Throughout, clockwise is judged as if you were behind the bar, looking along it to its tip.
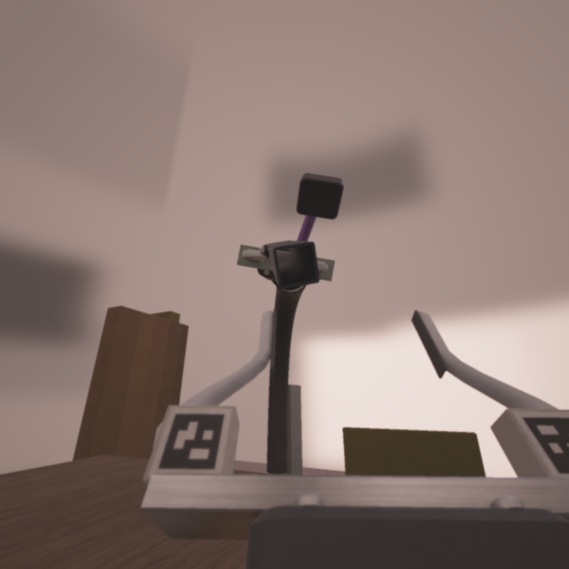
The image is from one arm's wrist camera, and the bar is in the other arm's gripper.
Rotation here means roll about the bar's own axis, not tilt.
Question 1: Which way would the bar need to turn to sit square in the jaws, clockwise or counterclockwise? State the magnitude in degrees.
counterclockwise, 18 deg
